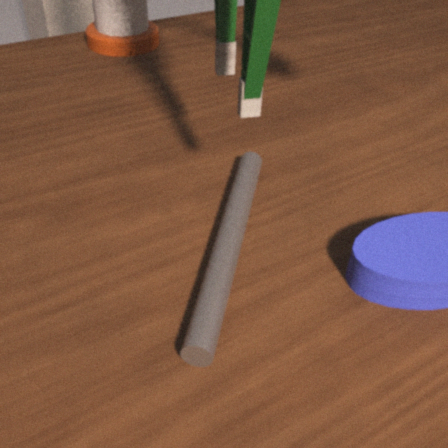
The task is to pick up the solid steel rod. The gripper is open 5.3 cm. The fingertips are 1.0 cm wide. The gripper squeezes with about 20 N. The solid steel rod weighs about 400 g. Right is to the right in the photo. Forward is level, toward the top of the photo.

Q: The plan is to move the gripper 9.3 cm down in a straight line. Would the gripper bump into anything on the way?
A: Yes
